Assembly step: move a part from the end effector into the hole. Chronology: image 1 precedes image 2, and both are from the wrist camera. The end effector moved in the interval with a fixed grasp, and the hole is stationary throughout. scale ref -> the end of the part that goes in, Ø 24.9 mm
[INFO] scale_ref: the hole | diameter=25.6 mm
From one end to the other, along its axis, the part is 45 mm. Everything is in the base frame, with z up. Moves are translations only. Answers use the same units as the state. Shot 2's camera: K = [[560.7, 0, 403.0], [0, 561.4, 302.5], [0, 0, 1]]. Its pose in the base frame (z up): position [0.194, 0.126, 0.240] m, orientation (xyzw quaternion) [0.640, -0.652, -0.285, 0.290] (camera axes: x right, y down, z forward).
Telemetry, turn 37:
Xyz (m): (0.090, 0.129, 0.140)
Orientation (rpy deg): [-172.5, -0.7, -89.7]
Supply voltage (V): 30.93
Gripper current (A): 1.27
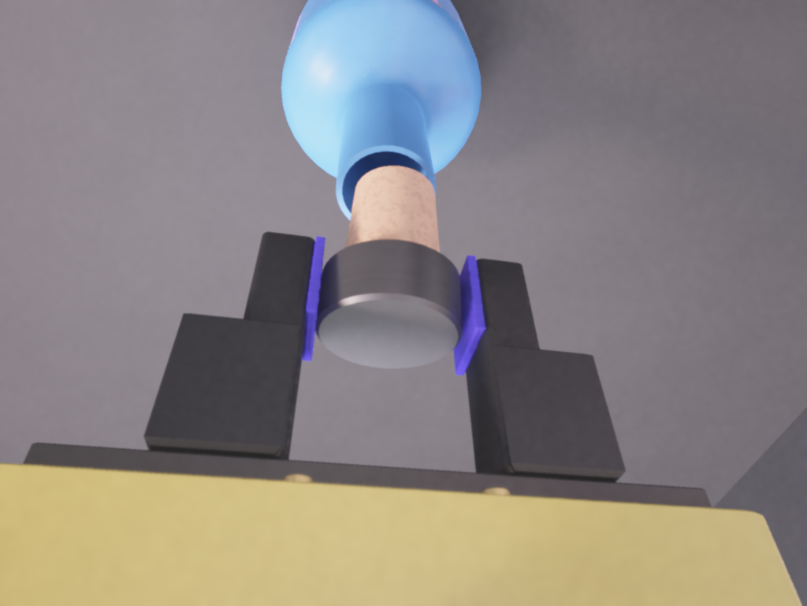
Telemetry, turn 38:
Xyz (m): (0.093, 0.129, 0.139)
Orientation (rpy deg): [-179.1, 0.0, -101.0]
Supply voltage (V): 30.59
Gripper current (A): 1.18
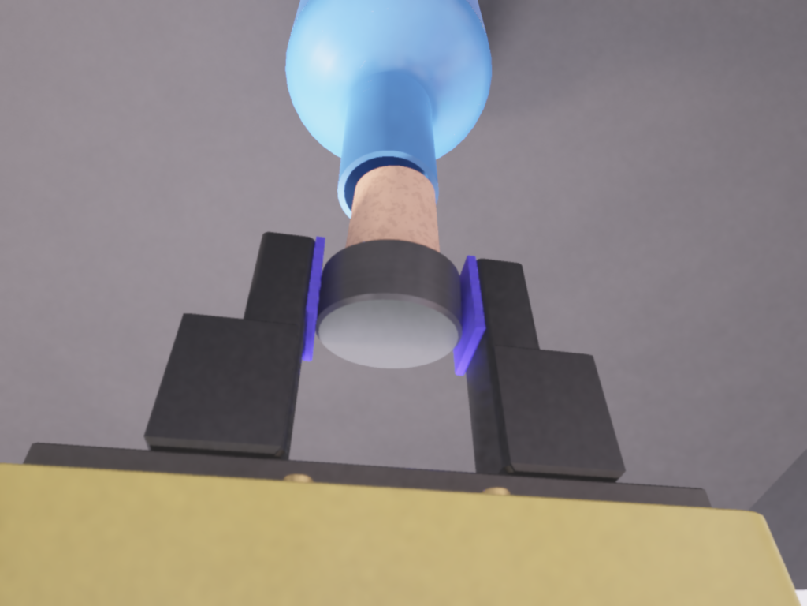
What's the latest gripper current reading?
1.18 A
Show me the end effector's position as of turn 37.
(0.090, 0.129, 0.140)
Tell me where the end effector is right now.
(0.093, 0.129, 0.139)
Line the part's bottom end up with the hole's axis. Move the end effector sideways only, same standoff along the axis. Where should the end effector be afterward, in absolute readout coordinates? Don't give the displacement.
(0.091, 0.131, 0.139)
